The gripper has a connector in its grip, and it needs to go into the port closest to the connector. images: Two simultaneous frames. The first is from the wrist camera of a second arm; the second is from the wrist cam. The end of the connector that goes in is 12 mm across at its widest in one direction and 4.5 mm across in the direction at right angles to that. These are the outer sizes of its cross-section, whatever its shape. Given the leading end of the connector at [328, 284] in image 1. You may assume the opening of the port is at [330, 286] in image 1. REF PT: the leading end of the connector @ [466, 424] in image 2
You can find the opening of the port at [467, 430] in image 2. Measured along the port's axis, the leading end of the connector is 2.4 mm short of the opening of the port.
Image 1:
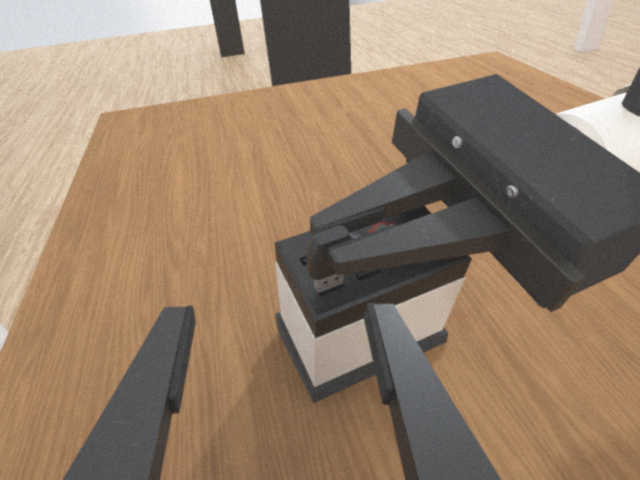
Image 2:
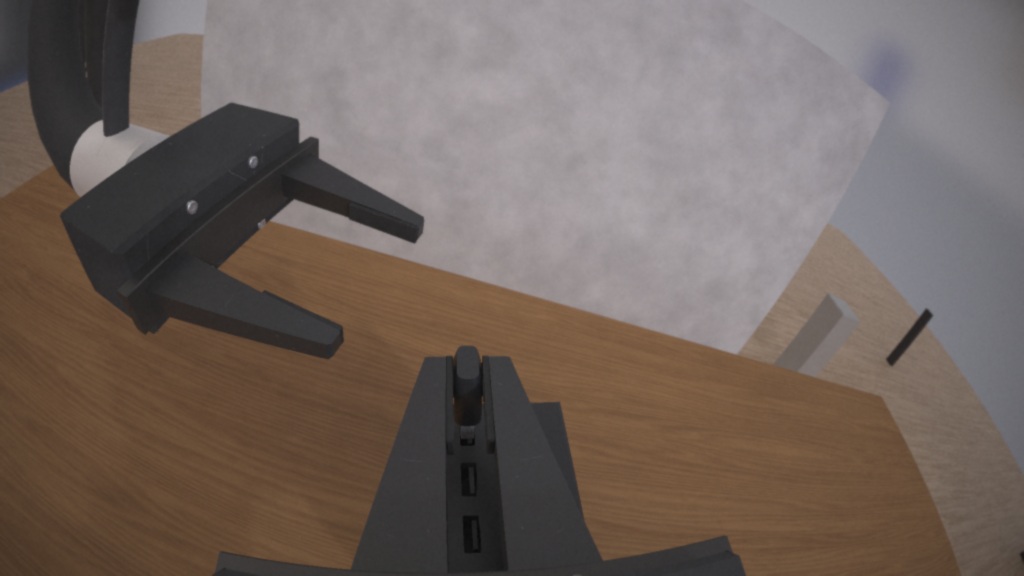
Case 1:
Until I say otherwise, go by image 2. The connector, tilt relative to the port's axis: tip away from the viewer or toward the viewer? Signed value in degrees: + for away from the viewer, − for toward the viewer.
0
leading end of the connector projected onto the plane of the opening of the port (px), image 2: [466, 428]
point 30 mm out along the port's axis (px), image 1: [332, 242]
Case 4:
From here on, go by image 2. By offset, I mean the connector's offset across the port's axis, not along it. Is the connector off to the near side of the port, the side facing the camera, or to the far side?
far
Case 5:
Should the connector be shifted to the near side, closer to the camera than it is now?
Yes
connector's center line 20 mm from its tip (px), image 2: [467, 388]
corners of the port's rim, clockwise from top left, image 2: [459, 416], [473, 415], [475, 445], [460, 445]
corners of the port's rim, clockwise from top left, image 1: [314, 287], [340, 277], [345, 286], [319, 296]
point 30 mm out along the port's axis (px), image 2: [468, 375]
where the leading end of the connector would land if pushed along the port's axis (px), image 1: [328, 287]
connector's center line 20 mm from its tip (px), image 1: [330, 255]
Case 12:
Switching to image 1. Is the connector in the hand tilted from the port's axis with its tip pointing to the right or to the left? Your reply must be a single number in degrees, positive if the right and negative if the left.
0
